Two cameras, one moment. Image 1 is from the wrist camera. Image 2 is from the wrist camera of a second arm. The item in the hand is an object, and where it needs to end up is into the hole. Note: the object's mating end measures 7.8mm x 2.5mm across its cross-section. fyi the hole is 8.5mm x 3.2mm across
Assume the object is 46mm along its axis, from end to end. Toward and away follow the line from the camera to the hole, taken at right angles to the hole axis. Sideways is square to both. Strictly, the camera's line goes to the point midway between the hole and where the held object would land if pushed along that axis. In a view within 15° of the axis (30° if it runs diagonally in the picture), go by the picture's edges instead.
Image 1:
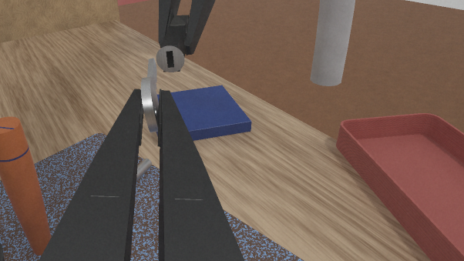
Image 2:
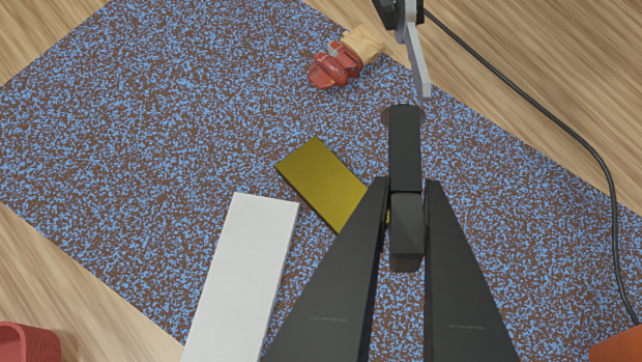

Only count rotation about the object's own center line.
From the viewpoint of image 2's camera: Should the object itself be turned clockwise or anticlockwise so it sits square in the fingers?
anticlockwise
